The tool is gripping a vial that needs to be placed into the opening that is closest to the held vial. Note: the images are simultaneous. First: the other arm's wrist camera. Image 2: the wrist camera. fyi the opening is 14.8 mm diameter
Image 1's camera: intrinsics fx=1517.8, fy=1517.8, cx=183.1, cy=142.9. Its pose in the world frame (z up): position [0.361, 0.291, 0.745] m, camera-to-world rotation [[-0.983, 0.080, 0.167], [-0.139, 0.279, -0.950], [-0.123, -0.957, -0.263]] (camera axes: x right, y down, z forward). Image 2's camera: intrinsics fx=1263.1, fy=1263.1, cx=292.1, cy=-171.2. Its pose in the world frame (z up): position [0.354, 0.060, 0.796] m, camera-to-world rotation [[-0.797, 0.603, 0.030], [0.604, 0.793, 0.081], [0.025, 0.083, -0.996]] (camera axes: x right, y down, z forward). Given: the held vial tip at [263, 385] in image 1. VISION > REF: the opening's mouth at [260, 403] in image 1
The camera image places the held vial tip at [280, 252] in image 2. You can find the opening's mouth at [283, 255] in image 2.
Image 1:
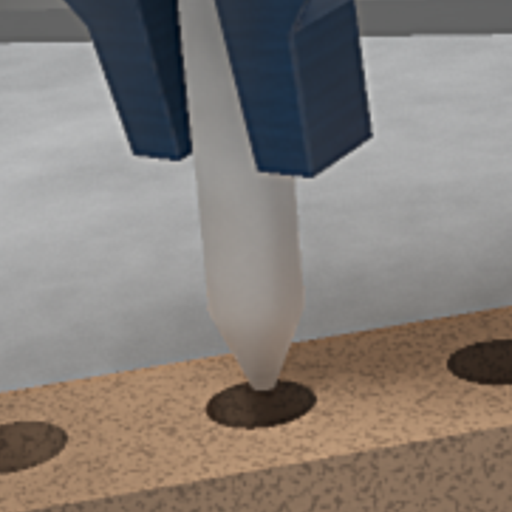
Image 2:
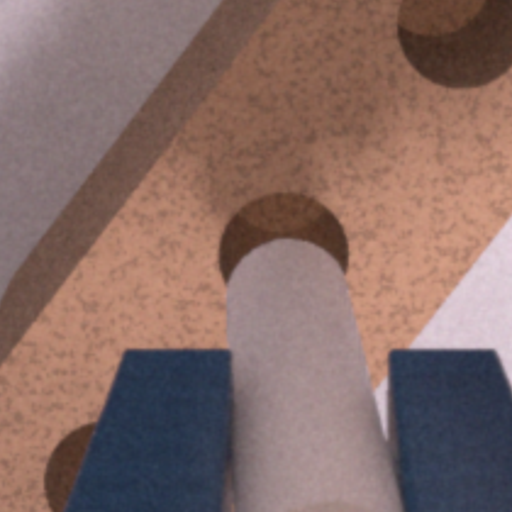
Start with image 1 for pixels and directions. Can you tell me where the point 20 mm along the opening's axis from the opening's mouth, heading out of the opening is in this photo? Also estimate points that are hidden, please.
[243, 261]
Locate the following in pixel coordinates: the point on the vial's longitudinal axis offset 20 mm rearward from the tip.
[251, 244]
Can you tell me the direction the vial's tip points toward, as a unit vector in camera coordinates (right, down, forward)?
[0.10, 0.95, 0.30]
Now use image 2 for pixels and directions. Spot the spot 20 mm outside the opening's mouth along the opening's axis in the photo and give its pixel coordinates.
[287, 342]
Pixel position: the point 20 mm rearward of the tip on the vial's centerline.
[293, 340]
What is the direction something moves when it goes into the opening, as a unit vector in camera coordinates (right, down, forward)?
[-0.03, -0.08, 1.00]
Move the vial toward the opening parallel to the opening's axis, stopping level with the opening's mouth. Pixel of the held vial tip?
[280, 244]
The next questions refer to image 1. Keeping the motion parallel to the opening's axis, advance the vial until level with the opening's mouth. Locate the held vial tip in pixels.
[265, 399]
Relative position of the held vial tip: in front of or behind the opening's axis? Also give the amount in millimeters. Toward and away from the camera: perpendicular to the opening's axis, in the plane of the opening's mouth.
1 mm behind
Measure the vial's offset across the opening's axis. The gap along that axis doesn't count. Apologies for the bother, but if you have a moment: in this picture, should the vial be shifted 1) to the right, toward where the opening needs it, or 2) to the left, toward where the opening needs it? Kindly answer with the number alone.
2
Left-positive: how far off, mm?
-1 mm
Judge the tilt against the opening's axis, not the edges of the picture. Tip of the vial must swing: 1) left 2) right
2
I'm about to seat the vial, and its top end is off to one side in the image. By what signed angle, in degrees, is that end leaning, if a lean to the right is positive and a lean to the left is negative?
1.5°
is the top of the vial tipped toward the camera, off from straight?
yes
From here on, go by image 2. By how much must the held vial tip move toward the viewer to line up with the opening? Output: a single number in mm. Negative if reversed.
-1
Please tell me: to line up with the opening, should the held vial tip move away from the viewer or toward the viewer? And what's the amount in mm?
1 mm away
